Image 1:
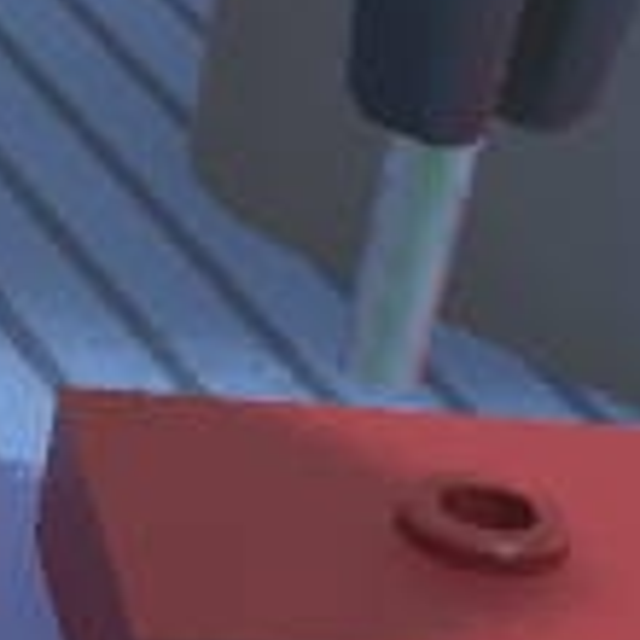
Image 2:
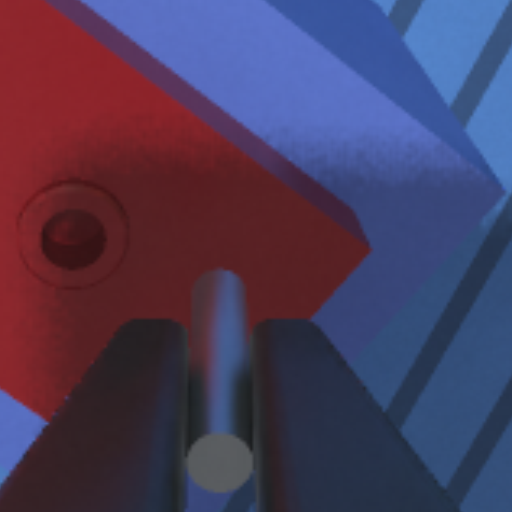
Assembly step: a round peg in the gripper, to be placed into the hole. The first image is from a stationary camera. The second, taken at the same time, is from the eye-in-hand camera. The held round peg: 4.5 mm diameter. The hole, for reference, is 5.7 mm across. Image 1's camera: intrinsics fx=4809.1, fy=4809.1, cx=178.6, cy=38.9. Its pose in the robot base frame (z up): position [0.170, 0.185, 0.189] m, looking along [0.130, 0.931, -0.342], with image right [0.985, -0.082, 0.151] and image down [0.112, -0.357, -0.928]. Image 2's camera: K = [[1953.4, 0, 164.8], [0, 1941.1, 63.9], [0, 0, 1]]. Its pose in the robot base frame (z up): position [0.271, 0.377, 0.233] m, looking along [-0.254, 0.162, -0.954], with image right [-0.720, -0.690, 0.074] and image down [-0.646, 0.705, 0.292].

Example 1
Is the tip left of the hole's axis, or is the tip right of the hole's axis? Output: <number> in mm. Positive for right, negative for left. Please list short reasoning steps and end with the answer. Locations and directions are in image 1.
Tip at [378, 372], hole at [488, 507]
Gap along the axis ≈ 10.6 mm
Pushed straight in, it lands at [345, 552]
Its miss has a component of 132.6 px left
Scale that way ≈ 18.49 px/mm
Offset = 132.6 / 18.49 = 7.2 mm
Final answer: -7.2
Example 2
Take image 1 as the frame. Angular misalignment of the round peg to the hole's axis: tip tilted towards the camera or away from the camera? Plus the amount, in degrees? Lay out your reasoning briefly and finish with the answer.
If it were straight, the round peg would be seen about 67° from end-on
It's seen about 71° from end-on
Its tail end leans 71 - 67 = 4° away from the camera, so its tip points towards the camera
Final answer: towards, 4°
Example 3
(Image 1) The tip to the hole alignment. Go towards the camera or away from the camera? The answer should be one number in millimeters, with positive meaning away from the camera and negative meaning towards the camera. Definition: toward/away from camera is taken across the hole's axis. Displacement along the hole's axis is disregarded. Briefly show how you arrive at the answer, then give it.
Image 1: tip at [378, 372], hole at [488, 507]
Image 2: tip at [219, 294], hole at [73, 239]
Let g be the gap along the axis, d the offset away from image 1's camera, and s the offset to the right in image 1
s ≈ -7.2 mm
In image 1 it looks 5.8 mm out along the axis: 0.91 g + 0.42 d + 0.01 s = 5.8
In image 2 it looks 11.4 mm across the axis (right is positive): -0.86 d - 0.51 s = 11.4
Solving: g = 10.6 mm, d = -9.0 mm
Final answer: 9.0
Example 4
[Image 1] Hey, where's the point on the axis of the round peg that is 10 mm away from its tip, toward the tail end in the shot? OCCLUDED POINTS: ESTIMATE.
[421, 195]
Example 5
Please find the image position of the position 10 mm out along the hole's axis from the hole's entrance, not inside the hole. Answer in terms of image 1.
[520, 342]
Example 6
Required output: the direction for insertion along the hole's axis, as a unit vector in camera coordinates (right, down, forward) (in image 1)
[-0.15, 0.93, 0.34]
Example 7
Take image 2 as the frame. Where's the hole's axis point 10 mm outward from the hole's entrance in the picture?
[76, 286]
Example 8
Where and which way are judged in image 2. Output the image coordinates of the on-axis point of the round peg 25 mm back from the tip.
[219, 440]
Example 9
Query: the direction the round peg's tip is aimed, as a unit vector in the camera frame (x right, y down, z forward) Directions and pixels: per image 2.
[0.02, -0.29, 0.96]
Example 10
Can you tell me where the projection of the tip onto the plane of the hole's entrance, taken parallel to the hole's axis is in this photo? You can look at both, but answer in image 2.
[206, 245]
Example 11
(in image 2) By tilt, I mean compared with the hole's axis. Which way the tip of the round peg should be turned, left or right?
It should be turned to the left.
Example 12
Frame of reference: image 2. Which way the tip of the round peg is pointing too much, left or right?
It points too much to the right.
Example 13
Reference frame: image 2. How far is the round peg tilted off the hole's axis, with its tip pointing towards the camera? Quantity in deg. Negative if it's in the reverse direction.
-1
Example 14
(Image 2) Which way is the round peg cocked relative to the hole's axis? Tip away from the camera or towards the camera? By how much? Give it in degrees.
away, 1°
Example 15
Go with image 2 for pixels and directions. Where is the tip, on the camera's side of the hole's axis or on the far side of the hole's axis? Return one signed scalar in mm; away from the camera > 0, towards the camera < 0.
2.5
